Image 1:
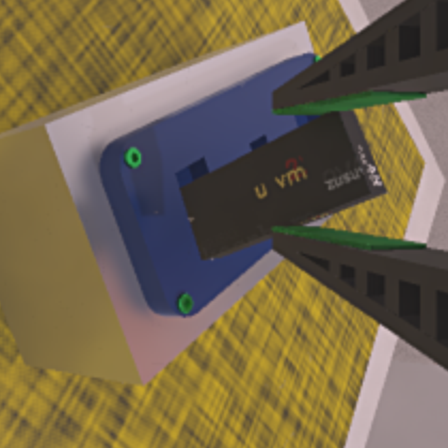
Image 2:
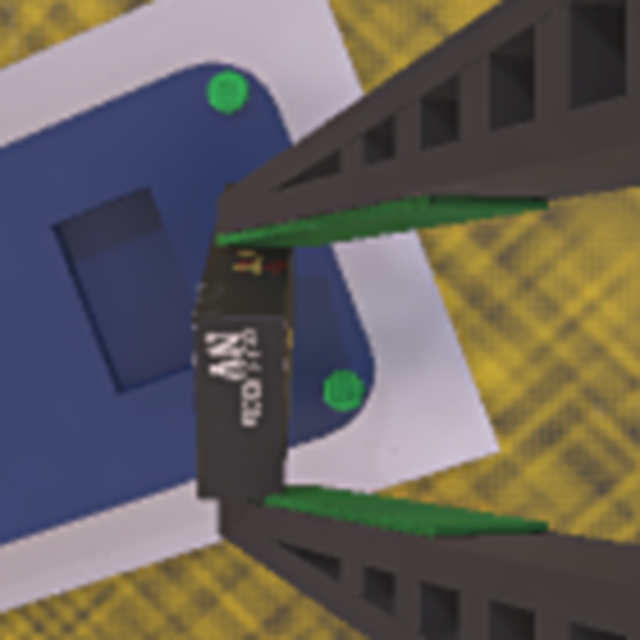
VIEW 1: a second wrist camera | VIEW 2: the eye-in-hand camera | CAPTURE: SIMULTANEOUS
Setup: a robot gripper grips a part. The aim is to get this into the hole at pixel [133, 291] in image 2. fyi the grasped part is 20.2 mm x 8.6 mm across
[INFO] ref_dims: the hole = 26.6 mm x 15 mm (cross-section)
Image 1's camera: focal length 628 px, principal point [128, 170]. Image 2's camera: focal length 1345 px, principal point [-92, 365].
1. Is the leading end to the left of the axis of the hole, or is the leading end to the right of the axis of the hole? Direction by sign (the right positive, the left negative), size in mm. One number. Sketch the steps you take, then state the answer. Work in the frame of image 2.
Leading end at [260, 257], hole at [133, 291]
Gap along the axis ≈ 12.9 mm
Pushed straight in, it lands at [260, 252]
Its miss has a component of 126.3 px to the right
Scale that way ≈ 7.21 px/mm
Offset = 126.3 / 7.21 = 17.5 mm
=> 17.5

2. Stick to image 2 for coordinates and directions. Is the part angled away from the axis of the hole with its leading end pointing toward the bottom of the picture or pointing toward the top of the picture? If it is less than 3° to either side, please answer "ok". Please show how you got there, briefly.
Leading end at [260, 257]
30 mm back along its center line: [248, 341]
If it were straight, that would be at [259, 271]
The difference has a component of 71.7 px toward the bottom of the picture
At about 9.08 px/mm, that's 71.7 / 9.08 = 7.9 mm
Its tail end leans asin(7.9 / 30) = 15° that way, so its leading end points toward the top of the picture
=> up

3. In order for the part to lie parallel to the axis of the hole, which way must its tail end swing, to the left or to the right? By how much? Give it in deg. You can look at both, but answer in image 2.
2° right

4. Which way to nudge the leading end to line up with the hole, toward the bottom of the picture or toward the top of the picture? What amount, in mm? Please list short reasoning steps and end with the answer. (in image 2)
Leading end at [260, 257], hole at [133, 291]
Gap along the axis ≈ 12.9 mm
Pushed straight in, it lands at [260, 252]
Its miss has a component of 41.0 px toward the top of the picture
Scale that way ≈ 7.07 px/mm
Offset = 41.0 / 7.07 = 5.8 mm
=> 5.8 mm down

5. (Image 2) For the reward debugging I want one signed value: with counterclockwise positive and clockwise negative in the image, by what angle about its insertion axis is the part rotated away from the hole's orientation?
-21°
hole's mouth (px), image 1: [203, 205]
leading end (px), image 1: [199, 223]
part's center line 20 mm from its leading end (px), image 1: [259, 196]
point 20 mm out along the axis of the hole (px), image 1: [258, 199]
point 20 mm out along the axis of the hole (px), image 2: [118, 303]
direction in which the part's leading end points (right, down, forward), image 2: [0.27, -0.38, 0.88]
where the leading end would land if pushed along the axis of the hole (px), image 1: [165, 226]
